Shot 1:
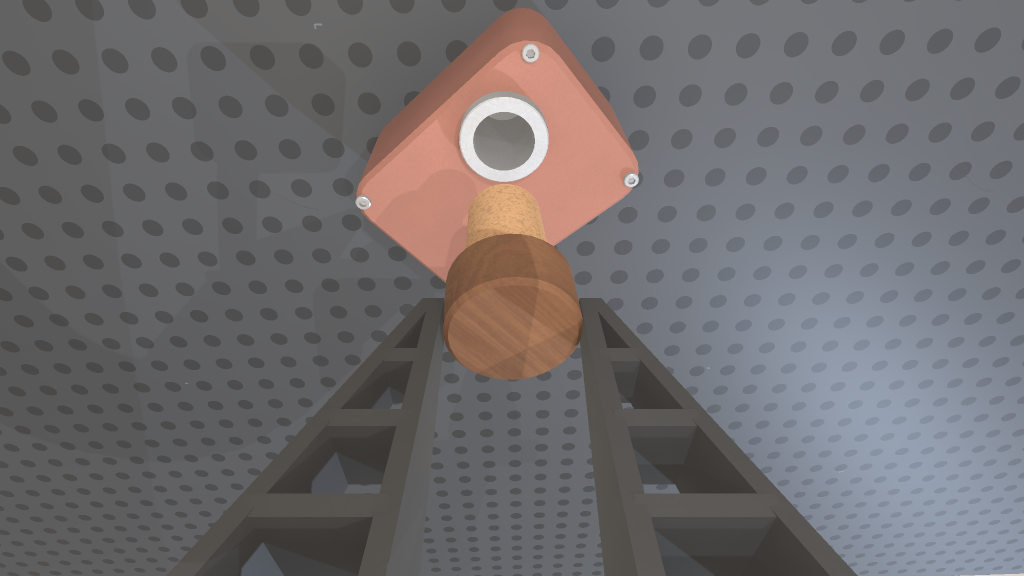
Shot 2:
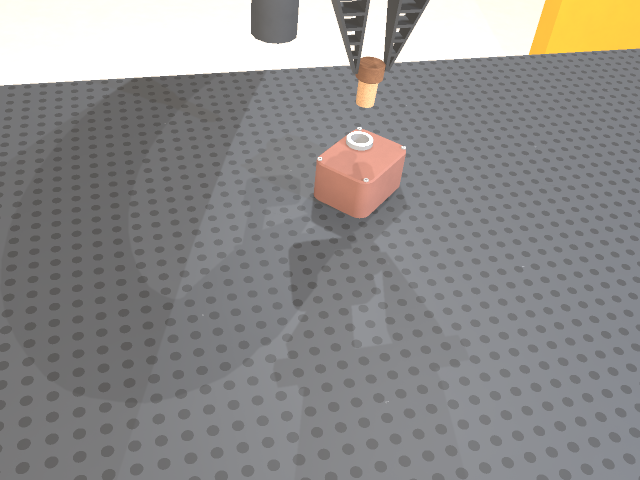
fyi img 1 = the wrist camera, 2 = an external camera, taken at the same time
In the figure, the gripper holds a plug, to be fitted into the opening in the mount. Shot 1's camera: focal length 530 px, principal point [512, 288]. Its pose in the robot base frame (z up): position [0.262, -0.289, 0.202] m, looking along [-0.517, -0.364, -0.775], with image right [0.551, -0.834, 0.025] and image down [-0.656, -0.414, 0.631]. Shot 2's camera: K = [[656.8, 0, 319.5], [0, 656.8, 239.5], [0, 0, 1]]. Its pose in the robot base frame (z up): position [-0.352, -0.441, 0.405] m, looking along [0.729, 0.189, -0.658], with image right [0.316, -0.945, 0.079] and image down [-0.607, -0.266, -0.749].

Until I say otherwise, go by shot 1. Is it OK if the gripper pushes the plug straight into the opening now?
Not yet. Move the plug 1 mm right and 1 mm toward the camera. Then push it straight in.
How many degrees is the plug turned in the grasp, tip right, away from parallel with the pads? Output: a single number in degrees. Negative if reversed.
-3
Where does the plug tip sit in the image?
[504, 216]
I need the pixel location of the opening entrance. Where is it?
[504, 142]
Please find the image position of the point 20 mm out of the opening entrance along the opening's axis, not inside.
[505, 172]
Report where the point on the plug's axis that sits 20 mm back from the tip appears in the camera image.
[507, 264]
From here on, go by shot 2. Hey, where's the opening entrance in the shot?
[359, 138]
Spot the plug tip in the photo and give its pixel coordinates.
[364, 103]
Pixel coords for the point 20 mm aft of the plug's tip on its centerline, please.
[368, 84]
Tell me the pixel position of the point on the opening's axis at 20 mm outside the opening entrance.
[362, 121]
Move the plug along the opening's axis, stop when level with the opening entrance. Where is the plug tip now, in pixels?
[359, 139]
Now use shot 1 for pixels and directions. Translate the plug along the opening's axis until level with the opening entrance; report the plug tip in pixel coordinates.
[502, 145]
